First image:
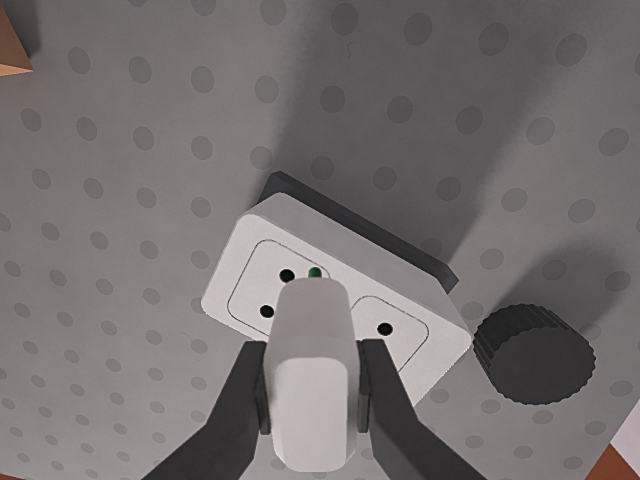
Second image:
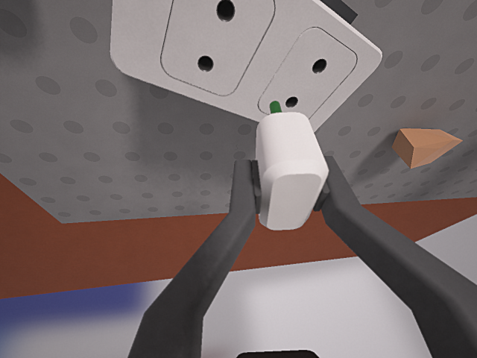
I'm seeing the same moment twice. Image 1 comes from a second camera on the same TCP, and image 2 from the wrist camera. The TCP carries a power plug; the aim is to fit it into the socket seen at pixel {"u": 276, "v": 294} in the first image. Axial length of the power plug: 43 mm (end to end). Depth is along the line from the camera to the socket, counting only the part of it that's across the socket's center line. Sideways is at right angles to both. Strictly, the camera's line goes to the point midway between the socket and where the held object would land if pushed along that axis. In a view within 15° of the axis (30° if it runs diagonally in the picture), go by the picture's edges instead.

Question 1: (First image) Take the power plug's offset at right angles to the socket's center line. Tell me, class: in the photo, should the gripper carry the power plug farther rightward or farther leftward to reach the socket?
It should carry it farther leftward.

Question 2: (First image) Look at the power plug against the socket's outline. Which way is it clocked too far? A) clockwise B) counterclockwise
B

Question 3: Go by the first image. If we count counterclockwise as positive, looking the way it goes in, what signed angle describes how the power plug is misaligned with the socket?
30°

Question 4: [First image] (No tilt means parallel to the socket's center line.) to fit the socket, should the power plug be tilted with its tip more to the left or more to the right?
right

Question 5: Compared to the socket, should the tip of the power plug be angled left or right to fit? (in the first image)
Right.

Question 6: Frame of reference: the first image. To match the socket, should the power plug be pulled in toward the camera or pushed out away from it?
Pushed out

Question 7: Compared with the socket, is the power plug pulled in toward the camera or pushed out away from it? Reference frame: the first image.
Pulled in

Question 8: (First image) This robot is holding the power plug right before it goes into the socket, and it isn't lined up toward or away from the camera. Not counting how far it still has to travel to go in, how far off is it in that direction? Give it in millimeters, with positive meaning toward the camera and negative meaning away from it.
+14 mm
